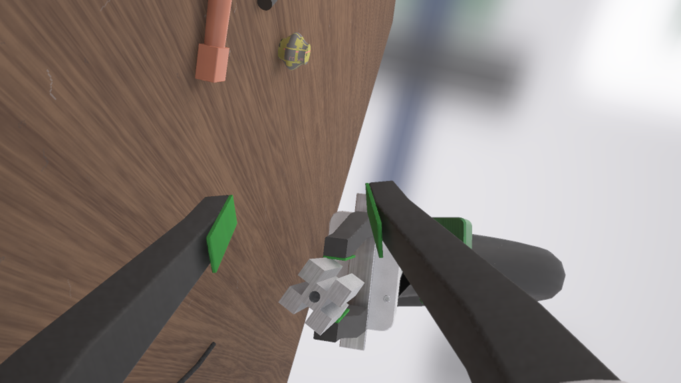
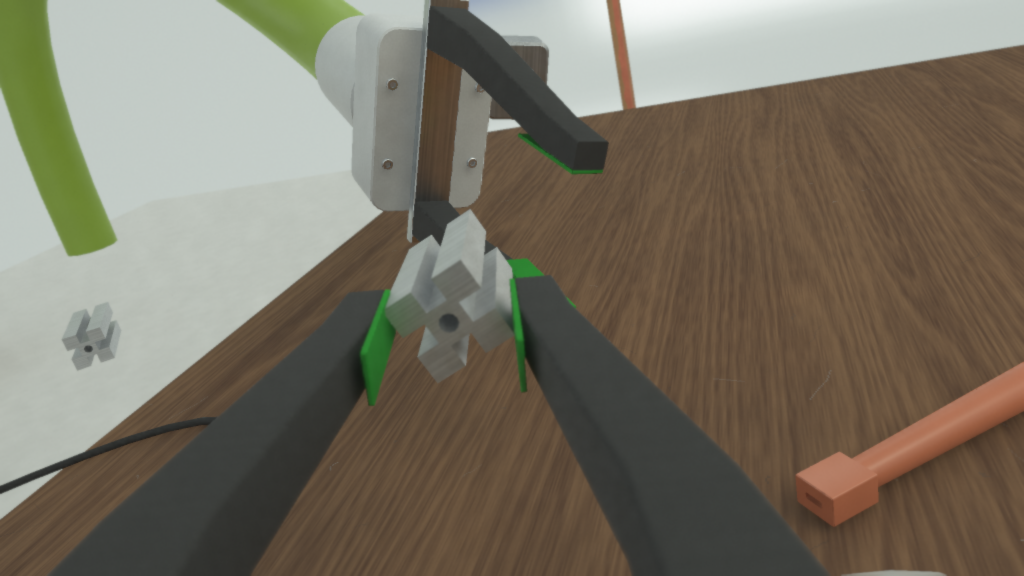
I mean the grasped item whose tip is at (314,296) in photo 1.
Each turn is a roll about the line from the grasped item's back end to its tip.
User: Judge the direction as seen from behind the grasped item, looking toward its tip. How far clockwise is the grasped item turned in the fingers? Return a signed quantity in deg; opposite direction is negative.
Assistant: -29

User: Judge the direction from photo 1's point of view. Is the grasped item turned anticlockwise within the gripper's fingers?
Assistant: No

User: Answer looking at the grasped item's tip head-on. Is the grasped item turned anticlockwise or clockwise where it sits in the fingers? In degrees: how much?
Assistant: Clockwise, 29 degrees
